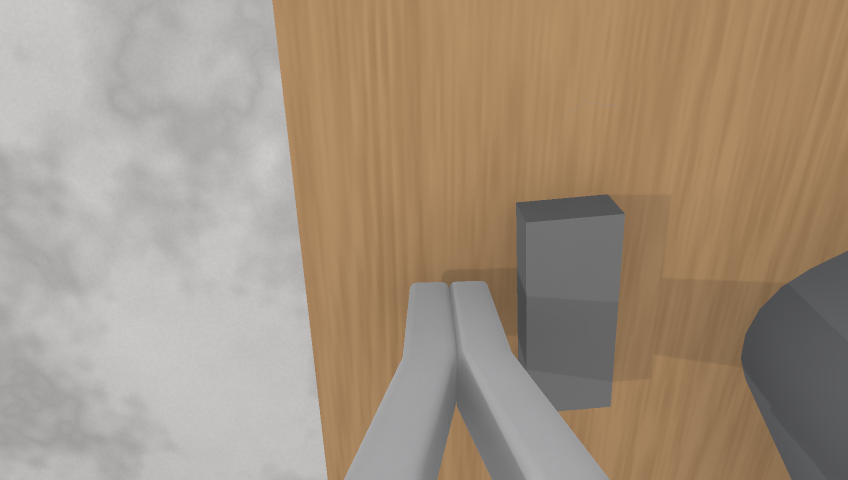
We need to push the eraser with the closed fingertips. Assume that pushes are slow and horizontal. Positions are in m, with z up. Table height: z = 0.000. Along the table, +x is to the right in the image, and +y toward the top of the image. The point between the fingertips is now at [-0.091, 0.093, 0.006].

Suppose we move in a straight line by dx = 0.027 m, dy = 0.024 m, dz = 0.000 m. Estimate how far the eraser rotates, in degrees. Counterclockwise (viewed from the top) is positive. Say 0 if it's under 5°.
-32

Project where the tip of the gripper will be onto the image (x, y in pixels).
[563, 222]

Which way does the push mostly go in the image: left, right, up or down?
right

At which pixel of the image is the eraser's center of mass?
[565, 309]

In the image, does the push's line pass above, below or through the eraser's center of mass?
Above it

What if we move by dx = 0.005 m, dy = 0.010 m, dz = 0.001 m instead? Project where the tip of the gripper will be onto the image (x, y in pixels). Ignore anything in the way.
[470, 278]

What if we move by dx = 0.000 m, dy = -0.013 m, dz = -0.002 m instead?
[446, 347]
